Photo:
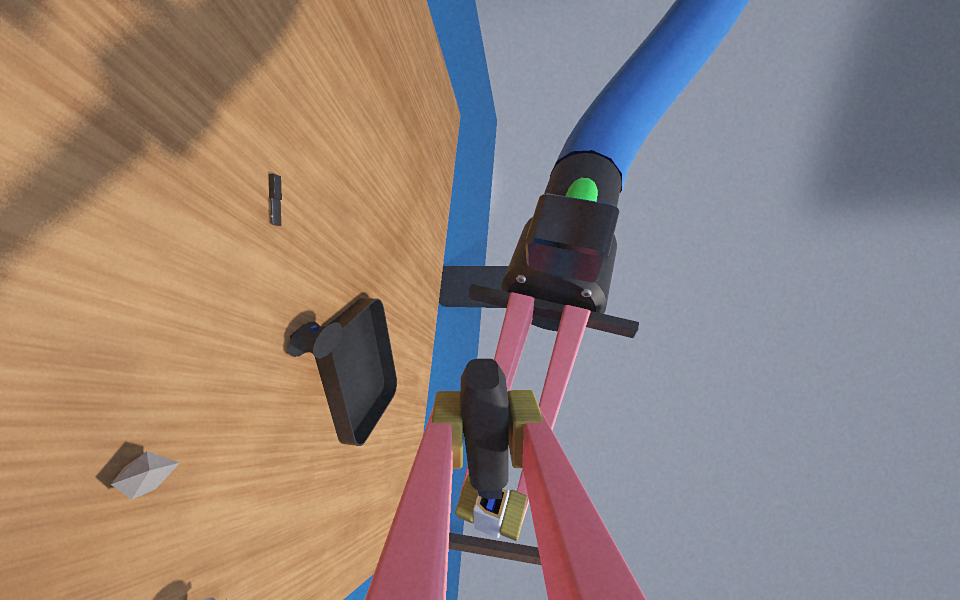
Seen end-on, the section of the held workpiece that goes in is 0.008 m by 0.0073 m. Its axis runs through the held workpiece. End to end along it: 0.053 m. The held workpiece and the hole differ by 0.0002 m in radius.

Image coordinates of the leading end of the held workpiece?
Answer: (489,486)
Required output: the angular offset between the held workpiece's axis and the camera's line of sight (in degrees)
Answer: 27 degrees
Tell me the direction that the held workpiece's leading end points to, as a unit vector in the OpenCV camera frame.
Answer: [0.06, 0.79, 0.60]
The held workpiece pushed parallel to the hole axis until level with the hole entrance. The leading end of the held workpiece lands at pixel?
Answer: (488,512)
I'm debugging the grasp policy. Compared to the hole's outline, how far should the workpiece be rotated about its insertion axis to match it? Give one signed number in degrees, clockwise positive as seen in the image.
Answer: 21°
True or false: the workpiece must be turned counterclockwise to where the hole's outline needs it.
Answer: False
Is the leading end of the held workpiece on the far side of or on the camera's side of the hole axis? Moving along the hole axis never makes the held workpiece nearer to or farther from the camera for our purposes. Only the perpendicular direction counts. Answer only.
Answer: camera's side
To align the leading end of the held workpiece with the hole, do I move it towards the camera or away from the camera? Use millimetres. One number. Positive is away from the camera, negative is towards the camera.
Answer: +5
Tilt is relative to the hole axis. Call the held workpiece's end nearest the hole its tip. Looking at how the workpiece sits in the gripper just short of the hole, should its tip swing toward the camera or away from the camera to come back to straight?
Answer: Its tip should swing 7° away from the camera.
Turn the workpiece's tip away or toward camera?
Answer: away
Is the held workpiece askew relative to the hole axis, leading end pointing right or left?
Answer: right
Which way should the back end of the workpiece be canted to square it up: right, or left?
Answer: It should be canted right.
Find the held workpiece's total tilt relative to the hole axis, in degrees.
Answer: 8 degrees
